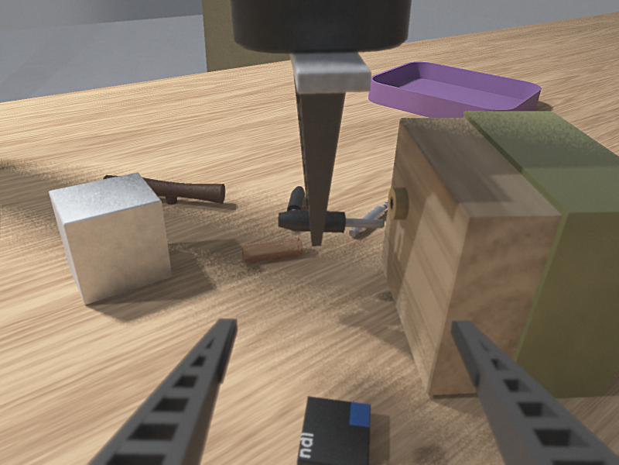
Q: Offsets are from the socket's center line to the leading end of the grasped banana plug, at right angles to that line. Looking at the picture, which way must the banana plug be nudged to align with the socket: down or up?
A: Up

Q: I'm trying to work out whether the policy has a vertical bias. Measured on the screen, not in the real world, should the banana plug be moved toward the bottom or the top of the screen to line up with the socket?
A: Top

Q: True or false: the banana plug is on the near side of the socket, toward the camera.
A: False

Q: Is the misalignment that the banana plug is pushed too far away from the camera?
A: Yes

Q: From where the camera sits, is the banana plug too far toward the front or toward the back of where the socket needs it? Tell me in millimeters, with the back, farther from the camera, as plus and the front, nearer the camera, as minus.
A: +2.9 mm

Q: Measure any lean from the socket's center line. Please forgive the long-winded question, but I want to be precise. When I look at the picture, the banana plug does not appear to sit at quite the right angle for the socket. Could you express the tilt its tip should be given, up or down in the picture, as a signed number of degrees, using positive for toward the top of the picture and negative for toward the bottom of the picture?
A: +3°

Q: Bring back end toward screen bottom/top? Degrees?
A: Toward screen bottom, 3°

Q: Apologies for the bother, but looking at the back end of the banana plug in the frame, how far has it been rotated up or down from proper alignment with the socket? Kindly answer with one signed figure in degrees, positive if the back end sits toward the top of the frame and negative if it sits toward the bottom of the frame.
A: +3°
